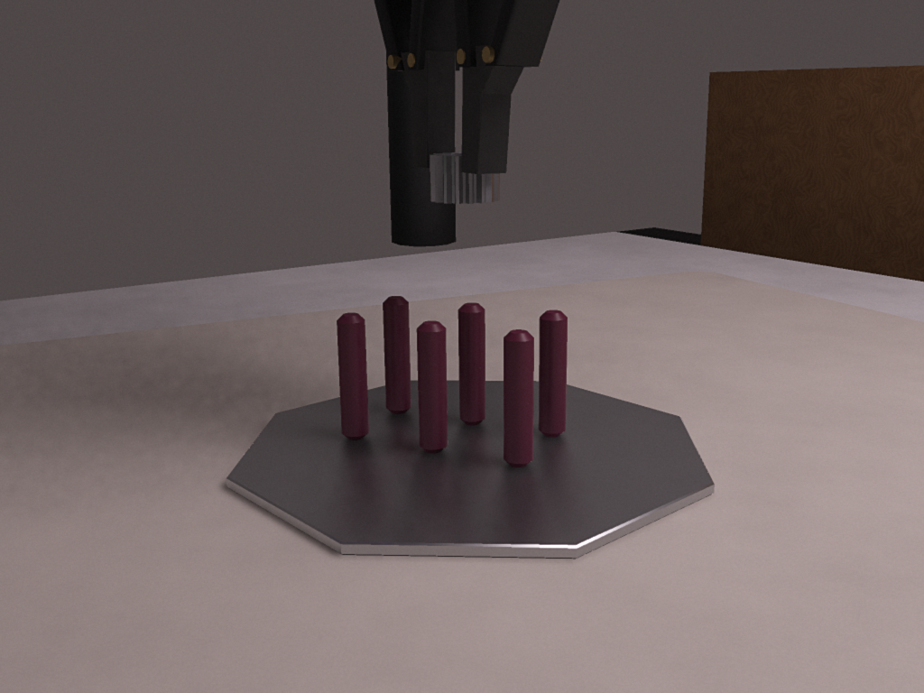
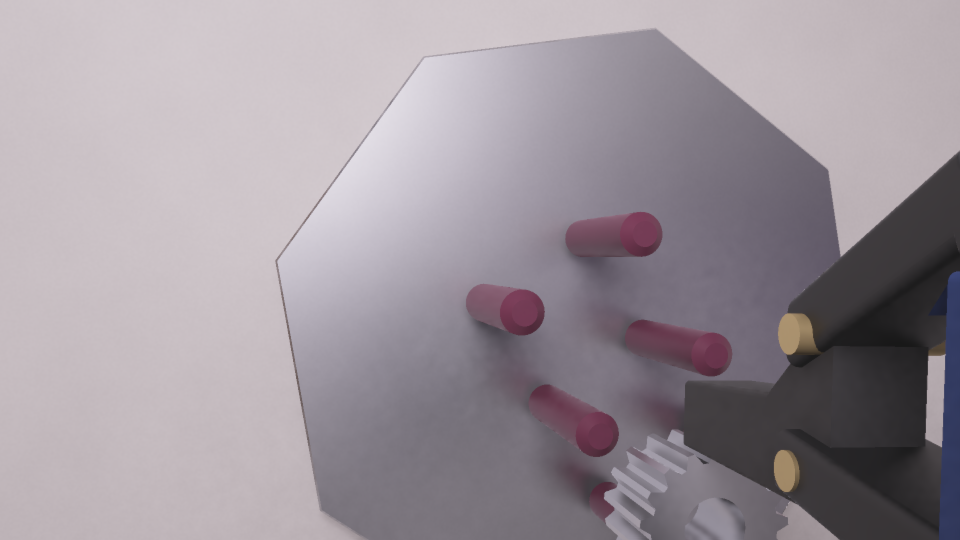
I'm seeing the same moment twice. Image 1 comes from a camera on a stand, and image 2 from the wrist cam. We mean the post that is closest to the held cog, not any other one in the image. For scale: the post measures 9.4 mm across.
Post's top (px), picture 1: (471, 304)
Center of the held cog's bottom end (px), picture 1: (465, 200)
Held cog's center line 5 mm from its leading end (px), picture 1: (465, 185)
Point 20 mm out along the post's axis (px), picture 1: (471, 246)
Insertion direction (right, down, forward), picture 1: [0.01, 0.97, 0.25]
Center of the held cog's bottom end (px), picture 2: (672, 501)
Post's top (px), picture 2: (600, 436)
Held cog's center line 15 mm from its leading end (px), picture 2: (714, 529)
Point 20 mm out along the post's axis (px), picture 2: (637, 459)
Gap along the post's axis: 35.3 mm
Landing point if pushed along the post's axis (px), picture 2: (600, 452)
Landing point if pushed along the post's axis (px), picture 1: (466, 302)

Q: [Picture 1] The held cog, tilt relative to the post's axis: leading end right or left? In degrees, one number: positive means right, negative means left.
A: 0

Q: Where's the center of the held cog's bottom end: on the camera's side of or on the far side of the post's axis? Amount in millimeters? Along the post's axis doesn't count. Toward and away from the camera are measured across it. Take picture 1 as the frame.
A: Far side, 2.8 mm

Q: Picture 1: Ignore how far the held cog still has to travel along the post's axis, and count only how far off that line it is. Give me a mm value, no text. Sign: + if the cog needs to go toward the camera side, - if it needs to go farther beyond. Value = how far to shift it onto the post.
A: 2.8

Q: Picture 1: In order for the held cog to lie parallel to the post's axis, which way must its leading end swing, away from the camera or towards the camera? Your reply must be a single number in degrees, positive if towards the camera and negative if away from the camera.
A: 0

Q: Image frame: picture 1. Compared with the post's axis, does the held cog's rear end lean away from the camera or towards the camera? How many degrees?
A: 0°

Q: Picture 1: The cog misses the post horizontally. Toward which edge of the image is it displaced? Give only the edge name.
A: left

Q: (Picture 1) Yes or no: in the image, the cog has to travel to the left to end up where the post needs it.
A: No
